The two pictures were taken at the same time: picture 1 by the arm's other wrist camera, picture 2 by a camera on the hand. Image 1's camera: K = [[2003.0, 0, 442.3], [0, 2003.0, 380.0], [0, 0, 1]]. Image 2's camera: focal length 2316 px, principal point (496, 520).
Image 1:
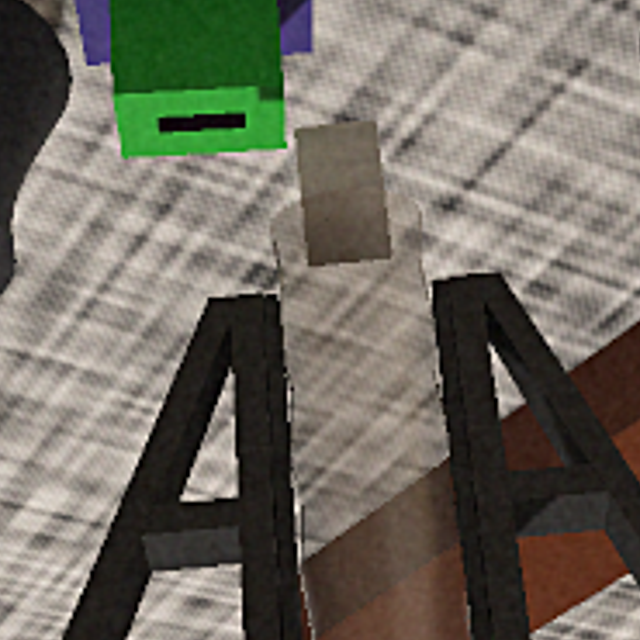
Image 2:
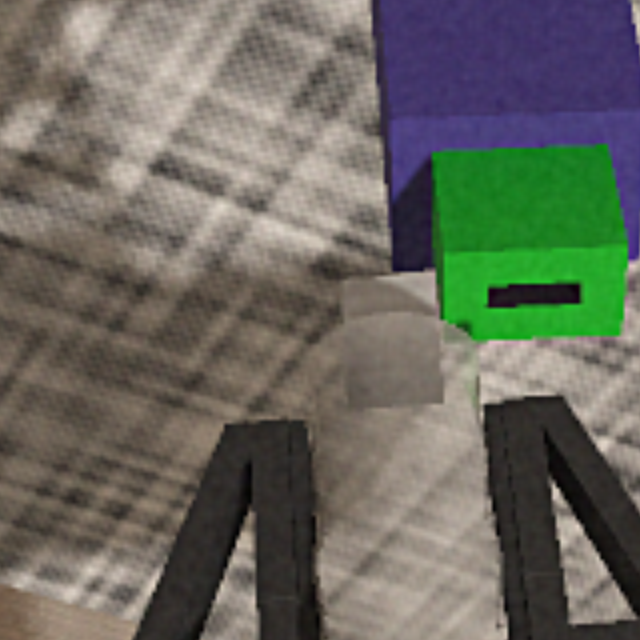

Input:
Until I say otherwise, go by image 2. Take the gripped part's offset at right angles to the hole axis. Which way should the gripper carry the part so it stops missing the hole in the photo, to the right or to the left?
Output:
It should carry it to the right.
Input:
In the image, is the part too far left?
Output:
Yes
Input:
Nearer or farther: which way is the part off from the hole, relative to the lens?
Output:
Nearer
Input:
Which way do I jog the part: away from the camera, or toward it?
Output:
away
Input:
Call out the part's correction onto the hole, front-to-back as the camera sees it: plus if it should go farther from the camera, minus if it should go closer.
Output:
+3 mm
